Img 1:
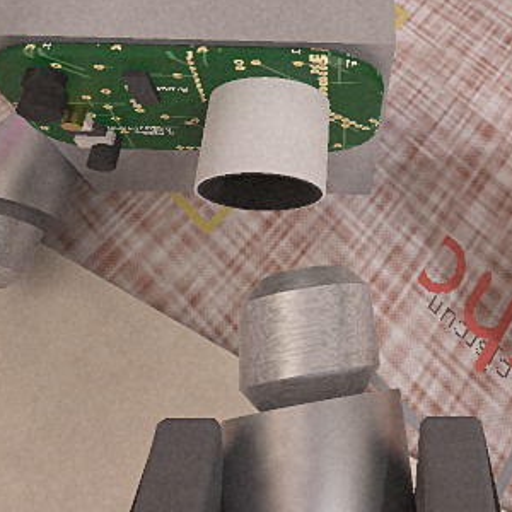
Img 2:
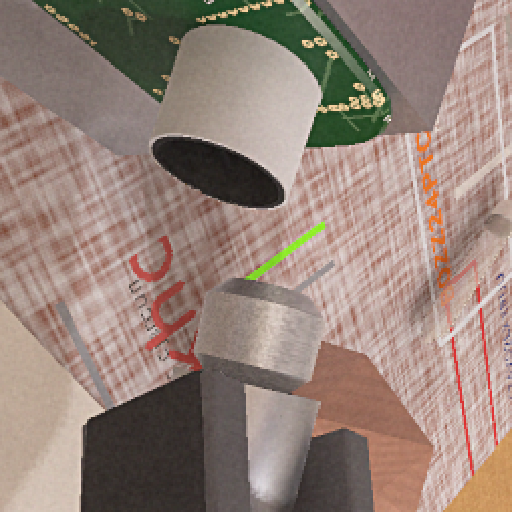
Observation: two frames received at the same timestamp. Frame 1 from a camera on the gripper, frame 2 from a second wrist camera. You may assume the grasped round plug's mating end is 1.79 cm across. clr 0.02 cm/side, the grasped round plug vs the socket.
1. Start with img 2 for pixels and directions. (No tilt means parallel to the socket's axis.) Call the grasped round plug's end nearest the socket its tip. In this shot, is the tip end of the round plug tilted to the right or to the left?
It's tilted to the left.
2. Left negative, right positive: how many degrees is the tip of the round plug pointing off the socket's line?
-5°
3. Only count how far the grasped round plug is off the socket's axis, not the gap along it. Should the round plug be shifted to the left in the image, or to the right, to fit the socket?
It should be shifted to the left.
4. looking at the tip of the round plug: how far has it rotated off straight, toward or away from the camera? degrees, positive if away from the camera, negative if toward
-7°
